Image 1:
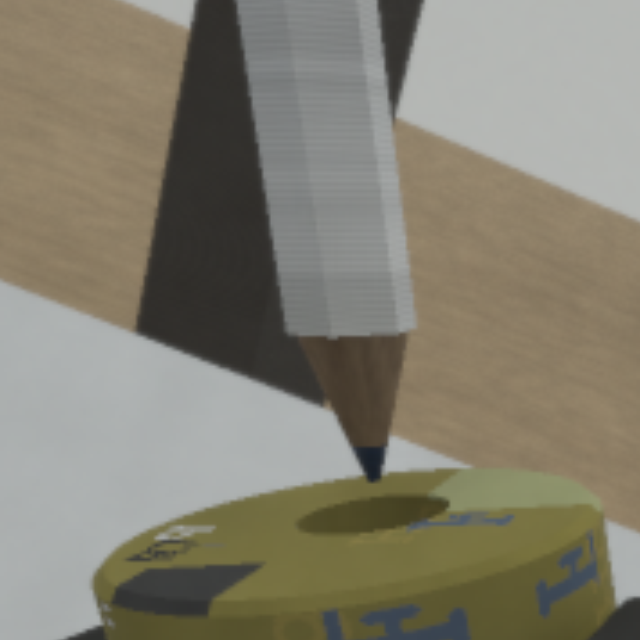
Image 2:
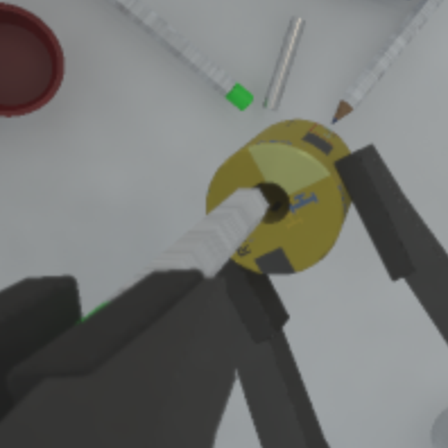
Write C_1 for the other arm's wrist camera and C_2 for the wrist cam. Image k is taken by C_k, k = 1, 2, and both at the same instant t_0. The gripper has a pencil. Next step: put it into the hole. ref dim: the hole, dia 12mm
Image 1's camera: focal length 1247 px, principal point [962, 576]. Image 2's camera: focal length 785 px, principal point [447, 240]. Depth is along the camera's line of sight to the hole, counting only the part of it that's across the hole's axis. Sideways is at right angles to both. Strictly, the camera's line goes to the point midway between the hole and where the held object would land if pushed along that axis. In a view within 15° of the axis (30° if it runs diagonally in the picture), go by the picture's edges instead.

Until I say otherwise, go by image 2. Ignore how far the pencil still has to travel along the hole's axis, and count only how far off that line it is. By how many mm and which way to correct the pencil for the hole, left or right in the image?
2 mm right
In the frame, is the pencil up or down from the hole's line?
It's up from the line in the frame.
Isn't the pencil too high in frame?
Yes
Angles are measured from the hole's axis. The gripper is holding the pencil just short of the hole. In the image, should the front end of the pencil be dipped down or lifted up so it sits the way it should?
up
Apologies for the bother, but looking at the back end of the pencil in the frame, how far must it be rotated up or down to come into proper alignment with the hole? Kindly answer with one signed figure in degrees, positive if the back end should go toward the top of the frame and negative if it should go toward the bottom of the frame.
-3.2°
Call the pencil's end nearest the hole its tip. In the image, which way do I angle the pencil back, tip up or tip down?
Tip up
